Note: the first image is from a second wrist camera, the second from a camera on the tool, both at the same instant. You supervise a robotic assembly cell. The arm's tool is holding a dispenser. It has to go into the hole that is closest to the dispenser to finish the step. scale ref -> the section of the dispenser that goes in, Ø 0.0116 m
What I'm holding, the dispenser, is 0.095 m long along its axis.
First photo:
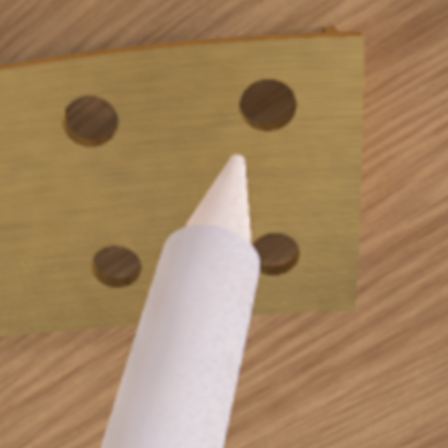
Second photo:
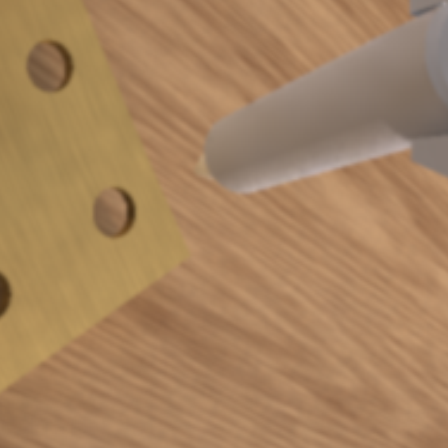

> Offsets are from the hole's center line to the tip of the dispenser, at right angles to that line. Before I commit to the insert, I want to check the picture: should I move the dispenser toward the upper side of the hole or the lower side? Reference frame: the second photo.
Move it toward the lower side in the picture.

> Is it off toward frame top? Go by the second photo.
Yes

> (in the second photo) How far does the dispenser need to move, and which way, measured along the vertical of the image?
9 mm toward the bottom

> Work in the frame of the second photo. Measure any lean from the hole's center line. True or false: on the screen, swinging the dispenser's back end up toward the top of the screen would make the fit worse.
True

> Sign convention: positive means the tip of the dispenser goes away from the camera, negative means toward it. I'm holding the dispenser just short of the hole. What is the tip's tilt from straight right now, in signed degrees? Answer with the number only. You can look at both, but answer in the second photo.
18

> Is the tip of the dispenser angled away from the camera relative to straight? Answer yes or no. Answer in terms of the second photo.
yes

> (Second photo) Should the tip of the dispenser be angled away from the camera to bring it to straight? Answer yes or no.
no
